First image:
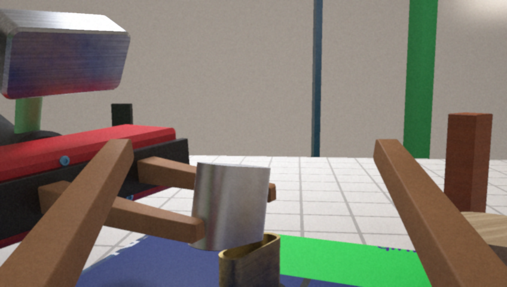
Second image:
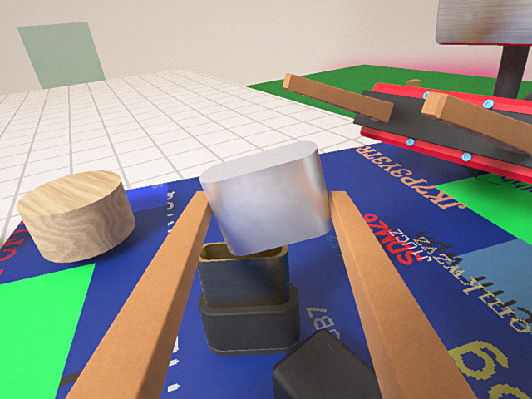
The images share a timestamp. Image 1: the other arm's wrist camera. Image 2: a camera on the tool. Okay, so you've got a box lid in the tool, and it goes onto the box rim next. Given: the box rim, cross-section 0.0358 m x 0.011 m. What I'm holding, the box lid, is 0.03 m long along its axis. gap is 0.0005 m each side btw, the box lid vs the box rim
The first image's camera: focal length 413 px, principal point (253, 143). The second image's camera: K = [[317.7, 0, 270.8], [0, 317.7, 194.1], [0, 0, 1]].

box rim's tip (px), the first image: (251, 244)
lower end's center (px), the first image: (228, 241)
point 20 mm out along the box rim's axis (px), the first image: (251, 199)
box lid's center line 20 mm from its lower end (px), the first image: (233, 191)
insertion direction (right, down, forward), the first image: [0.00, 0.99, 0.13]
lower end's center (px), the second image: (280, 234)
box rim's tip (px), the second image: (241, 250)
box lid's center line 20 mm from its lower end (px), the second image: (266, 188)
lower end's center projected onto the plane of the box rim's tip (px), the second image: (281, 247)
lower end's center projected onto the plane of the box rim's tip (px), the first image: (228, 256)

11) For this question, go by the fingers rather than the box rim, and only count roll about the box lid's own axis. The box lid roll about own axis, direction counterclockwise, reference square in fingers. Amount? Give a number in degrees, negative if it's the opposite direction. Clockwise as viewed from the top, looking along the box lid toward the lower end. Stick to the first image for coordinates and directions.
4

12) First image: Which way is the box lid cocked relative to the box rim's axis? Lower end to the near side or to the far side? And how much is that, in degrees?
8° to the near side

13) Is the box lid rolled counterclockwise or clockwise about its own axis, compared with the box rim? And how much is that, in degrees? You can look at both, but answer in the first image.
4° counterclockwise

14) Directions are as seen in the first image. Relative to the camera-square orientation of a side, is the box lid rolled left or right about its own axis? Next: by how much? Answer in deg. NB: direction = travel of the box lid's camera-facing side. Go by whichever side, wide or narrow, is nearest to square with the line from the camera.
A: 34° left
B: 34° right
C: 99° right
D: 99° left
A

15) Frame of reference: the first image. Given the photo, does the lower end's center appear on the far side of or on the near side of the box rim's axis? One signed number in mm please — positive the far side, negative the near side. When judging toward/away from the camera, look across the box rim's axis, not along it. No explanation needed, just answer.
-12.2
